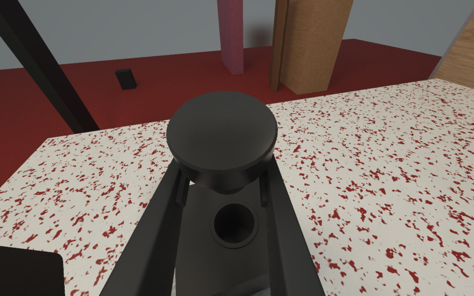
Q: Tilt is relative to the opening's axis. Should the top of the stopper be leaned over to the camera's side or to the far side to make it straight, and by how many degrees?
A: To the far side, 13 degrees.

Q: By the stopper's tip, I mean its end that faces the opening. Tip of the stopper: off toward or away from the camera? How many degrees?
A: Away, 13°

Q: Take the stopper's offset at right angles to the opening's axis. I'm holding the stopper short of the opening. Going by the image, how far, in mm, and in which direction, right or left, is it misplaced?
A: 1.3 mm, left
